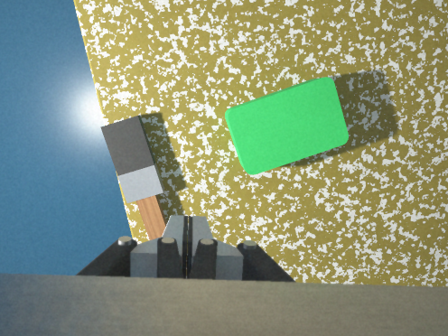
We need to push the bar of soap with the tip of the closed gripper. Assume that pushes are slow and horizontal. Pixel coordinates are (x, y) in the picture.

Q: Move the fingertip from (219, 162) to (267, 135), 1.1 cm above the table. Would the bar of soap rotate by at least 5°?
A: No
